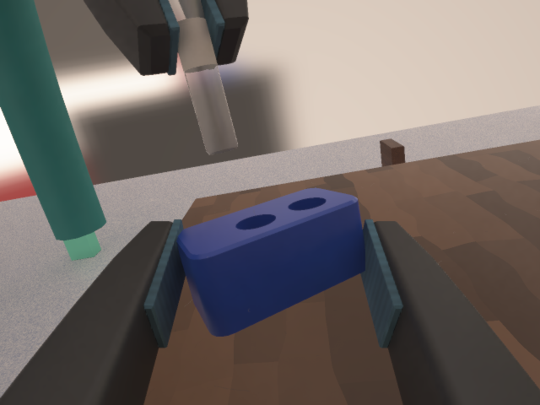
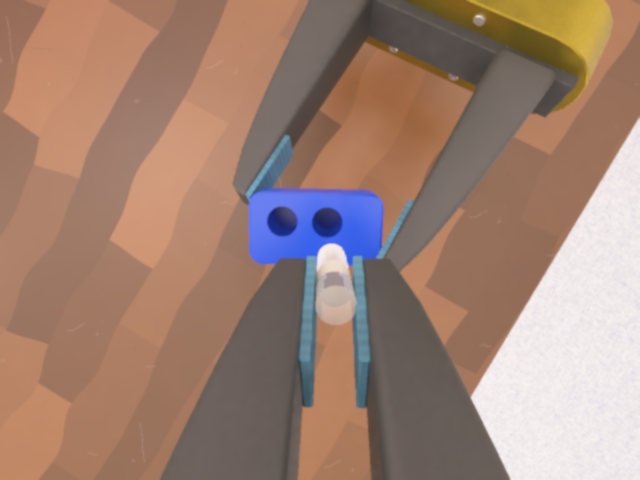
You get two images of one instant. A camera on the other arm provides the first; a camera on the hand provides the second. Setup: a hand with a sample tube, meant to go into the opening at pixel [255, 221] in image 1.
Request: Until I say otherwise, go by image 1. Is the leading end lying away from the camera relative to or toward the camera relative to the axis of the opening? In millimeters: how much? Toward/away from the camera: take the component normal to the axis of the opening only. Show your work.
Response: Leading end at (223, 151), opening at (255, 221)
Gap along the axis ≈ 20.4 mm
Pushed straight in, it lands at (239, 218)
Its miss has a component of 7.2 px away from the camera
Scale that way ≈ 1.01 px/mm
Offset = 7.2 / 1.01 = 7.1 mm
=> away, 7.1 mm
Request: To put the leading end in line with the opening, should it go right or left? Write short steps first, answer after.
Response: Leading end at (223, 151), opening at (255, 221)
Gap along the axis ≈ 20.4 mm
Pushed straight in, it lands at (239, 218)
Its miss has a component of 15.1 px left
Scale that way ≈ 3.48 px/mm
Offset = 15.1 / 3.48 = 4.3 mm
=> right
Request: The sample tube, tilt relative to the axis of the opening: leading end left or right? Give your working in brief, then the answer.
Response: Leading end at (223, 151)
30 mm back along its center line: (193, 40)
If it were straight, that would be at (196, 39)
The difference has a component of 3.0 px left
At about 3.82 px/mm, that's 3.0 / 3.82 = 0.8 mm
Its tail end leans asin(0.8 / 30) = 2° that way, so its leading end points right
=> right
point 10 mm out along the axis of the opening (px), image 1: (247, 187)
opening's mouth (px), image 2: (327, 222)
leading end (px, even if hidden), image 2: (331, 256)
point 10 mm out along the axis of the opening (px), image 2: (326, 227)
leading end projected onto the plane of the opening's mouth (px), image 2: (331, 244)
